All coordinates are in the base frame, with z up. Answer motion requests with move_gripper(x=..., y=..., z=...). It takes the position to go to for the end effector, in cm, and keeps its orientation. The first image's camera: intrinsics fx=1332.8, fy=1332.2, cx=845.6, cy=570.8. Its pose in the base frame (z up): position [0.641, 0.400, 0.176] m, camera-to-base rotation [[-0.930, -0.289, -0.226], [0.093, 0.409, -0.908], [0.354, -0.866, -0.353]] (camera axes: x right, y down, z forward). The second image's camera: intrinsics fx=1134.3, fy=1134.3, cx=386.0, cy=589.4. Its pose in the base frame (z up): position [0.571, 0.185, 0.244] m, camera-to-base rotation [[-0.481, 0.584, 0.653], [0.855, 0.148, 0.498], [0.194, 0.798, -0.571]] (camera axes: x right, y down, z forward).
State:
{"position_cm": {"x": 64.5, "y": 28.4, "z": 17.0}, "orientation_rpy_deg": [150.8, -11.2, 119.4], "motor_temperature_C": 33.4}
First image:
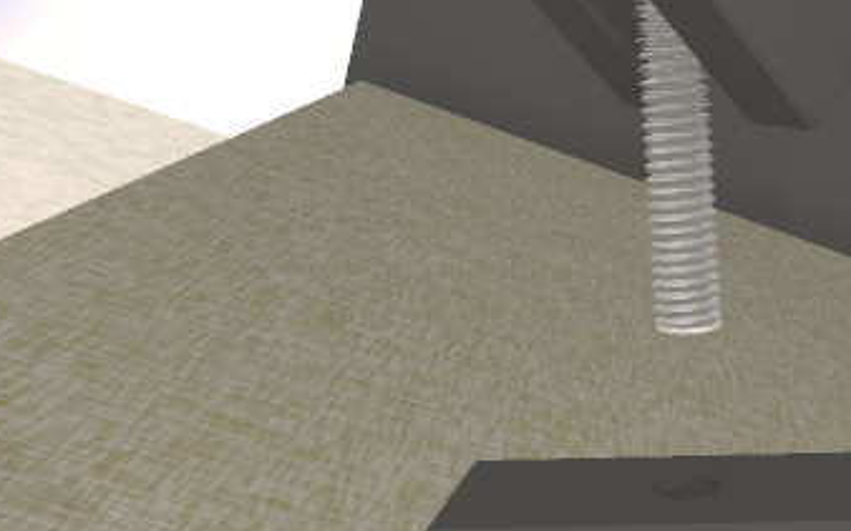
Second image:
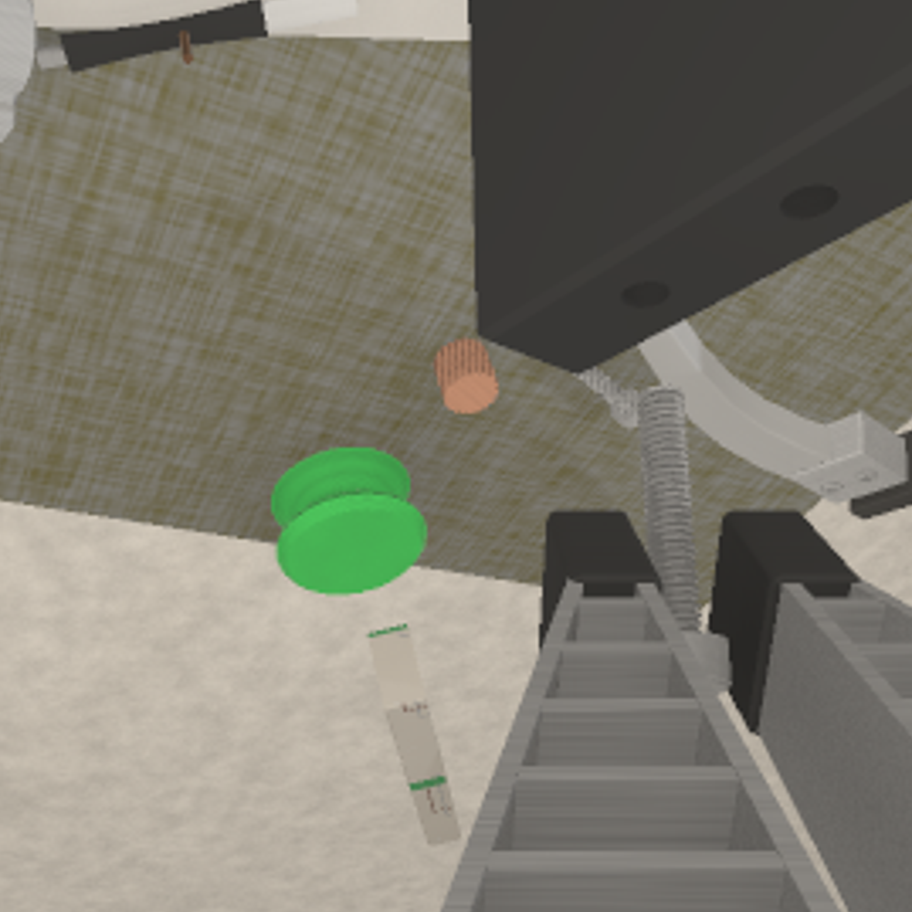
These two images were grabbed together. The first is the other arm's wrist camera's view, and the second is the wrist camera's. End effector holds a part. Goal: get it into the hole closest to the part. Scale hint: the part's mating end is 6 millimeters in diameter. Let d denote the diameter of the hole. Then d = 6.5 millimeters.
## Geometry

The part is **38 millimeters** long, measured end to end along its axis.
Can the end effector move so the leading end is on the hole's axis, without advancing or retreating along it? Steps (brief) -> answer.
Now at {"x": 64.5, "y": 28.4, "z": 17.0}
Move by {"x": 0.1, "y": 0.0, "z": 0.0}
x: 64.5 + 0.1 = 64.6
y: 28.4 + 0.0 = 28.4
z: 17.0 + 0.0 = 17.0
Answer: move_gripper(x=64.6, y=28.4, z=17.0)
